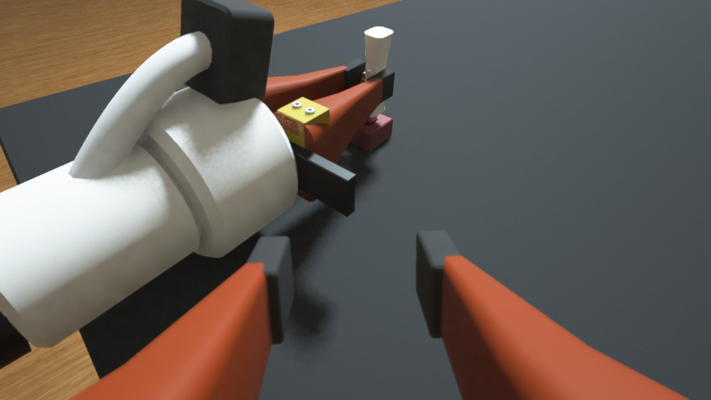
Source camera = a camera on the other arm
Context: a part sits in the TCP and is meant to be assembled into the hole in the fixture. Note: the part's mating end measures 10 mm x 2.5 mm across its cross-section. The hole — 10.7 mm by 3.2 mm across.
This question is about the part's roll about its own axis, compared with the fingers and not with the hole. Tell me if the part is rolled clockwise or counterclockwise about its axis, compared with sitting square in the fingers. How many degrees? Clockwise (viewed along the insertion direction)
Can't tell exactly from this view: probably between 25° clockwise and 6° counterclockwise. I'd look again from closer, or from another side.
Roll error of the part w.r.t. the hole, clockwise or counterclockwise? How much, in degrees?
Hard to tell from this view: somewhere between 21° clockwise and 10° counterclockwise. A closer look or another angle would help.
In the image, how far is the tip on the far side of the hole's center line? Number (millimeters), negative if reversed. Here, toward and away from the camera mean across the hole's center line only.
-0.2
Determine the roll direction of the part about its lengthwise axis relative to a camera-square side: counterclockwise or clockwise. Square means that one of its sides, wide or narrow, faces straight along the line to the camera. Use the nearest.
Clockwise
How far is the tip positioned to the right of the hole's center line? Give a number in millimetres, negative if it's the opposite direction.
-0.2
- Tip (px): (371, 121)
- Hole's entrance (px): (371, 121)
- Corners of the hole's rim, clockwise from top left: (364, 124), (374, 117), (377, 119), (368, 125)
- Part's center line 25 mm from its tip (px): (374, 87)
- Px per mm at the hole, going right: 1.5
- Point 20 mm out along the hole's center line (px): (372, 94)
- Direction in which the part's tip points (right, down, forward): [-0.04, 0.74, 0.67]
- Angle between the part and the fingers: 90°
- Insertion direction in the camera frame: [-0.02, 0.75, 0.66]
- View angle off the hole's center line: 59°
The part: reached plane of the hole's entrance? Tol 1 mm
Yes
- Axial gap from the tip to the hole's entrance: 0.2 mm
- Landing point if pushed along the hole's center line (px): (371, 121)
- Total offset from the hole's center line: 0.3 mm
